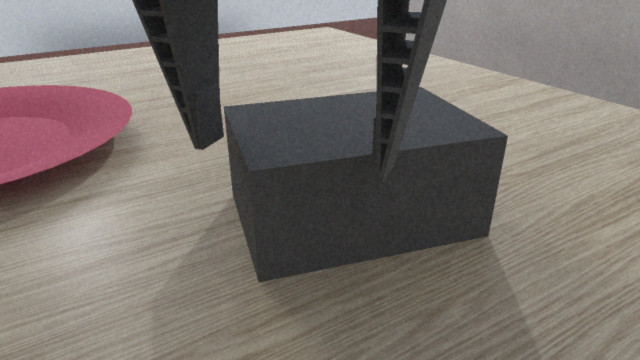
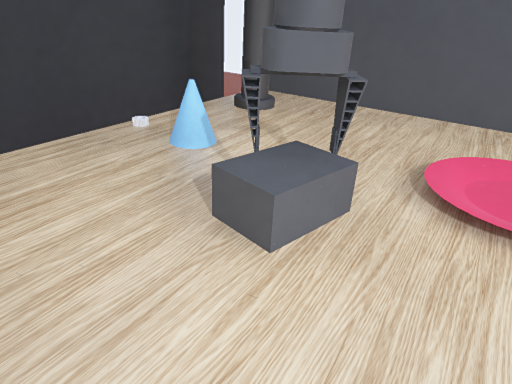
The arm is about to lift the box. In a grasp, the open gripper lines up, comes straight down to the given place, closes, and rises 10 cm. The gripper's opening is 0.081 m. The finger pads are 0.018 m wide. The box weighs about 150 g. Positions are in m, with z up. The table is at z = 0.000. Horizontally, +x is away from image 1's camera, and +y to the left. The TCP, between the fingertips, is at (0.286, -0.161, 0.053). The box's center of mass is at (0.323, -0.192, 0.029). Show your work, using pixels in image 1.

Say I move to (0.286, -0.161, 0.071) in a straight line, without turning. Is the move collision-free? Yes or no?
Path of the gripper's tip: (289, 157) to (288, 119)
Height above the table: 0.053 m to 0.071 m
Nothing is in the way.
Answer: Yes
